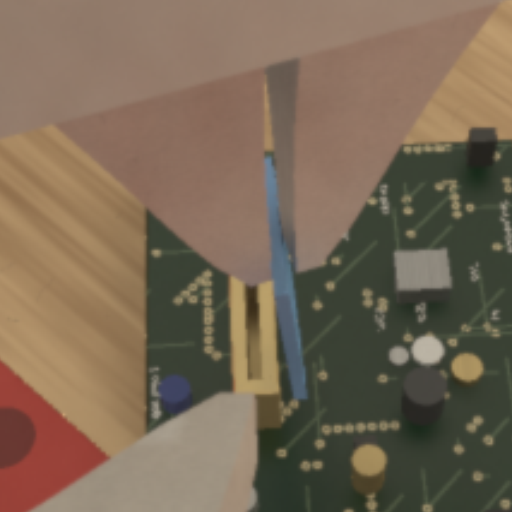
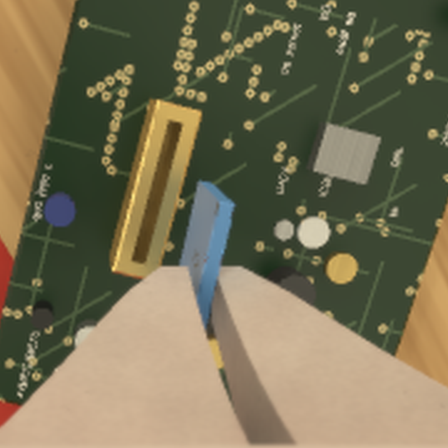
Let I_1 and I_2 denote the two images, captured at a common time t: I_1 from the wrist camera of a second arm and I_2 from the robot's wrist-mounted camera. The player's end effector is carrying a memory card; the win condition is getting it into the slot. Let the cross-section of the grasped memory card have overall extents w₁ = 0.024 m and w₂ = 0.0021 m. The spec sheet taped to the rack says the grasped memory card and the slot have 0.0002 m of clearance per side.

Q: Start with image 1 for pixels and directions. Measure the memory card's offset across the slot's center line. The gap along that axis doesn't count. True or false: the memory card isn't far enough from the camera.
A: True
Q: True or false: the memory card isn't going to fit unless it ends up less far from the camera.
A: False
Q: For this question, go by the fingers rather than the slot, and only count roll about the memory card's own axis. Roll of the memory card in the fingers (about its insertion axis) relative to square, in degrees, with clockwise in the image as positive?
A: 11°
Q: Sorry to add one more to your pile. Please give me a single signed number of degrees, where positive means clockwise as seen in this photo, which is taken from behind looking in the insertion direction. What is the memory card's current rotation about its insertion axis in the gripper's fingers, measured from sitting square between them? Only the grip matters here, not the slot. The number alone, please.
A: 11
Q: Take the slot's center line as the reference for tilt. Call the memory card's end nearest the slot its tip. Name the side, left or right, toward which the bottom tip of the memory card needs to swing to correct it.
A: left
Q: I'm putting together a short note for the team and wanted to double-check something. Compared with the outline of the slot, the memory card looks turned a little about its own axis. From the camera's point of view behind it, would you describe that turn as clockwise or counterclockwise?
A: Counterclockwise
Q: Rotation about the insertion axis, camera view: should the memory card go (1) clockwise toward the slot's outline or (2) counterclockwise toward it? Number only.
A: 1
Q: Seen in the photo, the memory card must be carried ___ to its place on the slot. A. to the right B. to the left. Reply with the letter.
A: B
